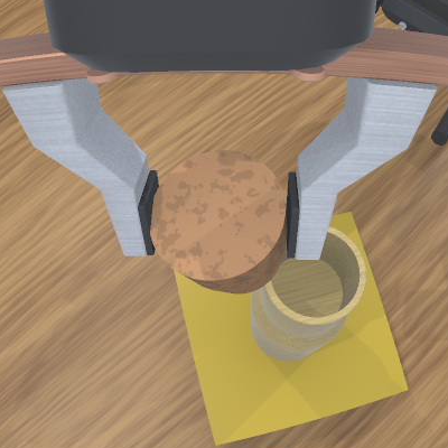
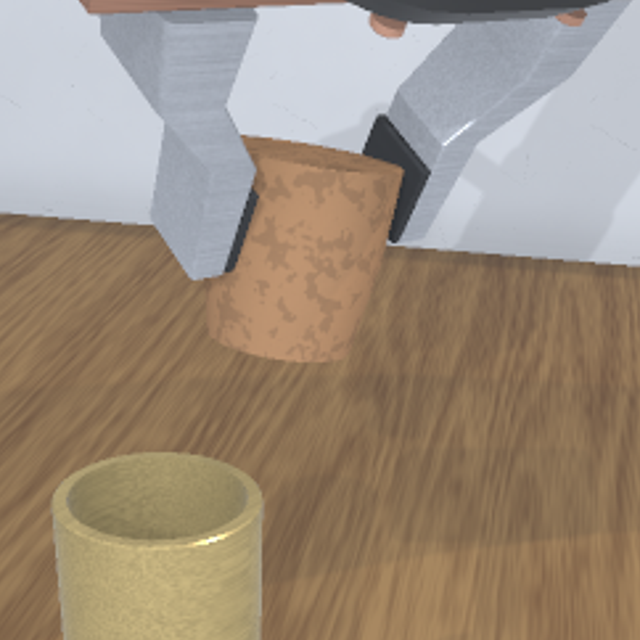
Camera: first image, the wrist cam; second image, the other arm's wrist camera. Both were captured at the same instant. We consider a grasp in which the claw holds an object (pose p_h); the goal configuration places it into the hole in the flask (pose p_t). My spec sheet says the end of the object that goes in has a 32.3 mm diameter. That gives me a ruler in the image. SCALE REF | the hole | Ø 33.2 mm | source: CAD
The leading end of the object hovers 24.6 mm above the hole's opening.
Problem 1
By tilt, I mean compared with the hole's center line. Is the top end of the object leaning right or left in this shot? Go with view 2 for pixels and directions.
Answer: Right.

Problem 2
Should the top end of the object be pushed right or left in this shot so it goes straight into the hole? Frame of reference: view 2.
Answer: Left.

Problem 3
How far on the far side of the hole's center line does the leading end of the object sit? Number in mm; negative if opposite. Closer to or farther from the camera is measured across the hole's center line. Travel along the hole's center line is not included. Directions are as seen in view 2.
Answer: 14.8

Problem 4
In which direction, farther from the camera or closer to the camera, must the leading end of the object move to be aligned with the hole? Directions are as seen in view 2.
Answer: Closer

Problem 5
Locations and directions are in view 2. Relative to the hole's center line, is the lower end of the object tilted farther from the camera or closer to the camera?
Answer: Closer

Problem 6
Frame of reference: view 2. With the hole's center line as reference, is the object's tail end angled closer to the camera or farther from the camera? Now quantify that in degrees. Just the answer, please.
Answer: 5° farther

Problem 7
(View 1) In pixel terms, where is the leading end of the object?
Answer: (240, 251)

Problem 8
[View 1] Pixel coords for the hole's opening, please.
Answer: (315, 272)

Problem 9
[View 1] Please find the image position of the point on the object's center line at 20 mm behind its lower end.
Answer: (226, 230)

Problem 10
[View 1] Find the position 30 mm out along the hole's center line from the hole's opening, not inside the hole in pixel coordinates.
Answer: (328, 246)

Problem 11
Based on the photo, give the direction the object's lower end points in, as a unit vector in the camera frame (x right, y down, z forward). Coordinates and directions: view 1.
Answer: [0.17, 0.32, 0.93]

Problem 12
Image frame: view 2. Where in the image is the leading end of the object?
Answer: (278, 340)

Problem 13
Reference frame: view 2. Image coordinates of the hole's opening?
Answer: (157, 496)

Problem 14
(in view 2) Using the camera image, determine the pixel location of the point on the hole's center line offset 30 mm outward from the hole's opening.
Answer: (152, 339)

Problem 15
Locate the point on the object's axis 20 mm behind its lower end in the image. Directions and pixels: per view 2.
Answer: (294, 230)

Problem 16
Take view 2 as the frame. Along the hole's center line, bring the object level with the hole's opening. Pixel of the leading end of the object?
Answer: (276, 461)

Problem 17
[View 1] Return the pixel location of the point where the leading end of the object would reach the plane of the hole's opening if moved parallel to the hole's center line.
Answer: (241, 272)
